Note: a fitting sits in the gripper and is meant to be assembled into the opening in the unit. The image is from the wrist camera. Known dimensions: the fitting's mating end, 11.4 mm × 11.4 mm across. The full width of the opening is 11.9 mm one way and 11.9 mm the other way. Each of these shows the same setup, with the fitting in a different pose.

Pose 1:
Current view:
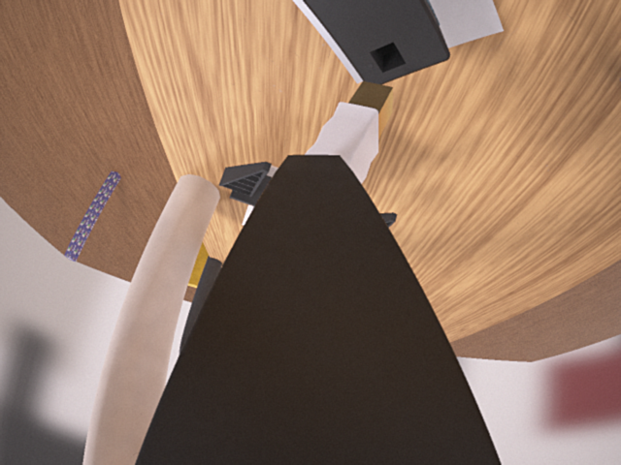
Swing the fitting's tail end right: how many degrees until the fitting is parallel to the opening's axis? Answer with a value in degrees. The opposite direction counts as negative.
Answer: 16

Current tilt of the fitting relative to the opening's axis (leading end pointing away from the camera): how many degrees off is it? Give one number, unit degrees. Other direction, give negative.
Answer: -4

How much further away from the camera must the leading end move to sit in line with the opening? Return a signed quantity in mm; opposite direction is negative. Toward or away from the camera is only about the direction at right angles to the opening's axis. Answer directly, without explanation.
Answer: -2.0

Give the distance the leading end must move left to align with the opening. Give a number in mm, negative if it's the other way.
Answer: -3.1

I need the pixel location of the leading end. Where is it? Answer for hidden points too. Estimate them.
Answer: [378, 95]

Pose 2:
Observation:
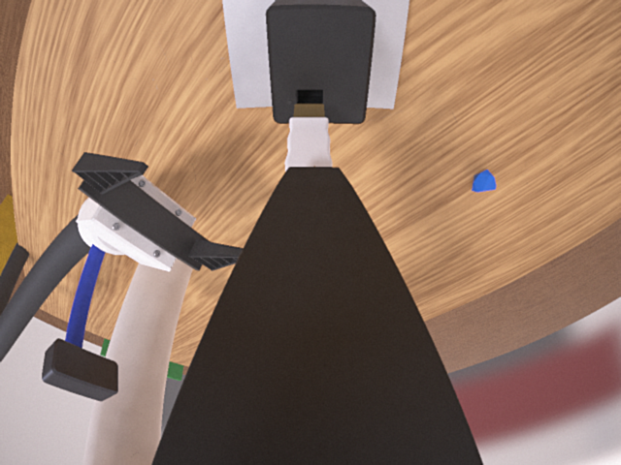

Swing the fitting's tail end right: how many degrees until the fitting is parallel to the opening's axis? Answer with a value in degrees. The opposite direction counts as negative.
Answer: 0

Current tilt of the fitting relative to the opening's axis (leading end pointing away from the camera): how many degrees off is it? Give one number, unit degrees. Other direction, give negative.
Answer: 0

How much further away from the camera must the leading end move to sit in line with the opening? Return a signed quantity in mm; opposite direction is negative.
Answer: 0.0

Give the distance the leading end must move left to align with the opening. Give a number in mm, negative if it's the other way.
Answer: 0.0

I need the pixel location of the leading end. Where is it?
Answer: [309, 116]

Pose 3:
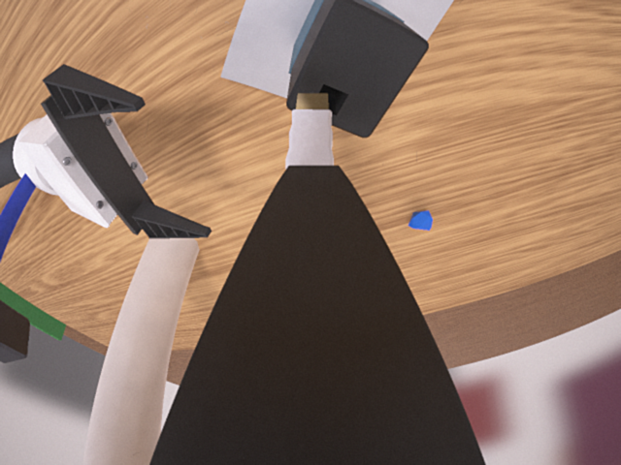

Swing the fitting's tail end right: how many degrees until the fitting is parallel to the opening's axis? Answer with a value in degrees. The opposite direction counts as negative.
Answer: 2

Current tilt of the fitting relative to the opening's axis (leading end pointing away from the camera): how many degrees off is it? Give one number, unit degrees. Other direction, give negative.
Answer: -5

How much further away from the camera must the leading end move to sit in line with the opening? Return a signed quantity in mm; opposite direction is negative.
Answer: 4.0

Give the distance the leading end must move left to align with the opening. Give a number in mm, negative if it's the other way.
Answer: -7.3

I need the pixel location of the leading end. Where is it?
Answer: [312, 105]

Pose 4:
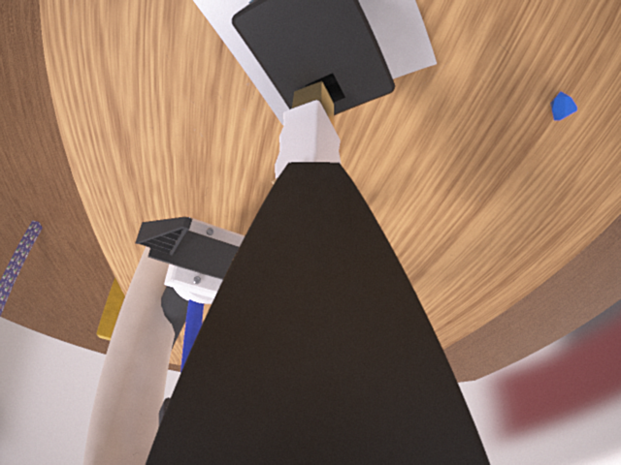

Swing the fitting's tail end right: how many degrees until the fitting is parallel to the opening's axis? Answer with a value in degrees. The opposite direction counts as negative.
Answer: 3

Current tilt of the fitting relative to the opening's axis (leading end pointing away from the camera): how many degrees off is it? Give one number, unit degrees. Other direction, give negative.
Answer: -8

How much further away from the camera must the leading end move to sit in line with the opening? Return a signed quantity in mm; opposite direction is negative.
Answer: -1.7

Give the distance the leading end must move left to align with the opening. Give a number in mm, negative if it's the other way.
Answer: -4.5

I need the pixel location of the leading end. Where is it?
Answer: [314, 97]

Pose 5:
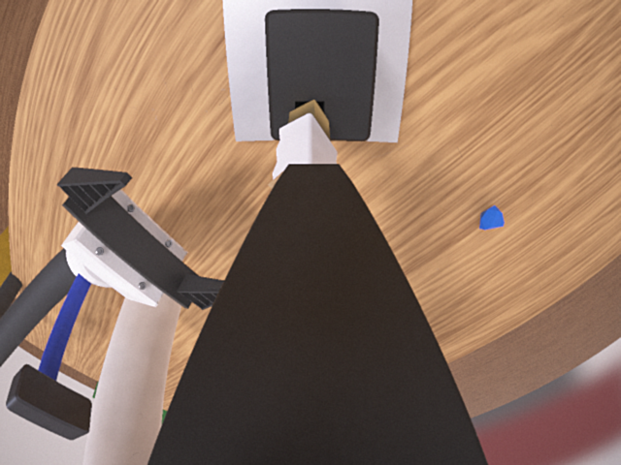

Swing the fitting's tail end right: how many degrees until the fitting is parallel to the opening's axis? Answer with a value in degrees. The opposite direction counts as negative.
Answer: -1

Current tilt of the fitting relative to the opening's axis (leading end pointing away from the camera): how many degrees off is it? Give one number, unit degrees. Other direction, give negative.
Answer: -10

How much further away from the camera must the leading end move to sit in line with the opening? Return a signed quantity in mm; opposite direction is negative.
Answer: -0.1

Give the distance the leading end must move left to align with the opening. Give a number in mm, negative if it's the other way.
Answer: -0.2

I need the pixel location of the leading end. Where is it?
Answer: [309, 115]
